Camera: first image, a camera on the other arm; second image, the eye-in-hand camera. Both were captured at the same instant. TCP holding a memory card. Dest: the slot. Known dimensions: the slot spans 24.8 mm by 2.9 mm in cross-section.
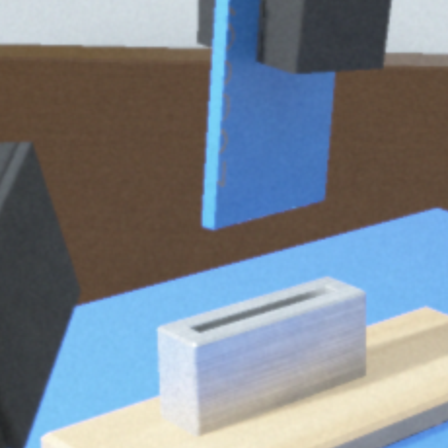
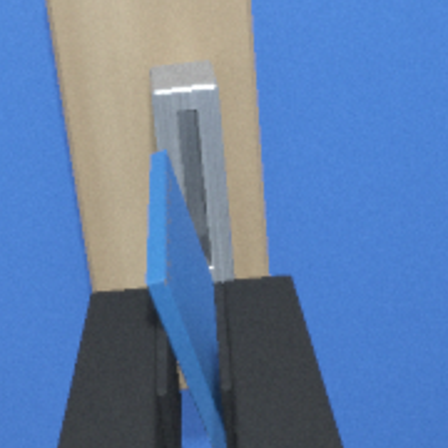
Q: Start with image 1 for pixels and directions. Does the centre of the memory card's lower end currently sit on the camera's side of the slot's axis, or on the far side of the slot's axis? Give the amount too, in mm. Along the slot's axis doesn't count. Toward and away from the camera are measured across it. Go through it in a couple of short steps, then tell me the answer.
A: Image 1: leading end at (265, 213), slot at (265, 307)
Image 2: leading end at (187, 230), slot at (195, 193)
Let g be the gap along the axis, d the offset away from image 1's camera, and s the offset to the right in image 1
s ≈ 0.4 mm
In image 1 it looks 13.4 mm out along the axis: 0.93 g + 0.36 d = 13.4
In image 2 it looks -1.8 mm across the axis (right is positive): 0.77 d - 0.63 s = -1.8
Solving: g = 15.2 mm, d = -2.0 mm
Answer: 2.0 mm to the camera's side

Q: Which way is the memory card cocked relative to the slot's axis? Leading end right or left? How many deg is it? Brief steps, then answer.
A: Leading end at (265, 213)
20 mm back along its center line: (276, 75)
If it were straight, that would be at (262, 75)
The difference has a component of 13.6 px right
At about 7.26 px/mm, that's 13.6 / 7.26 = 1.9 mm
Its rear end leans asin(1.9 / 20) = 5° that way, so its leading end points left
Answer: 5° left

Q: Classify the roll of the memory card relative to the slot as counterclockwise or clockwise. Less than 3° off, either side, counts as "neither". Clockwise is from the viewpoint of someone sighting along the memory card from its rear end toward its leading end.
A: Counterclockwise

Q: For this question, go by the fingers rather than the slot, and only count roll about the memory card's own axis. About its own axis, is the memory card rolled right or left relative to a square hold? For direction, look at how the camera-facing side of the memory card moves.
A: Right
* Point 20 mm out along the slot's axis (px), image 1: (261, 176)
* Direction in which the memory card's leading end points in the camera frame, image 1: [-0.10, 0.97, 0.23]
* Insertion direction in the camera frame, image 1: [-0.01, 0.97, 0.26]
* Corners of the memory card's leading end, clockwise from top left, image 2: (150, 153), (166, 148), (220, 300), (206, 304)
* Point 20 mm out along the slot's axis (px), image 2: (204, 249)
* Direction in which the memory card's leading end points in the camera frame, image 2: [0.00, -0.55, 0.83]
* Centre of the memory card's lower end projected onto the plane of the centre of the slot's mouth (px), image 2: (181, 189)
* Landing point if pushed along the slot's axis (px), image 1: (268, 312)

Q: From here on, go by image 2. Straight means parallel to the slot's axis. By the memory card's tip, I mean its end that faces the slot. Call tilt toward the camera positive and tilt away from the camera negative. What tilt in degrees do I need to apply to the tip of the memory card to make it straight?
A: -5°

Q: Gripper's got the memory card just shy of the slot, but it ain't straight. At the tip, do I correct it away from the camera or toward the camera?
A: Away
